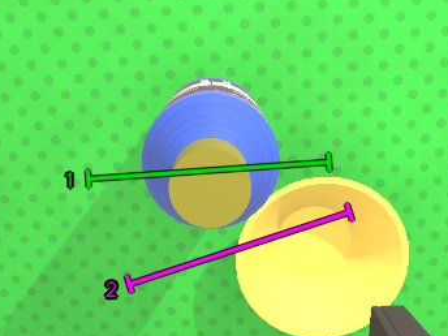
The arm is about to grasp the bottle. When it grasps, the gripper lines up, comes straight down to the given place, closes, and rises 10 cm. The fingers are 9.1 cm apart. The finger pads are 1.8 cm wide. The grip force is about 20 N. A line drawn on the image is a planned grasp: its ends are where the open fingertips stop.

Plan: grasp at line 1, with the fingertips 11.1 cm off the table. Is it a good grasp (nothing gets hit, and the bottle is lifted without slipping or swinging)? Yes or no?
Yes
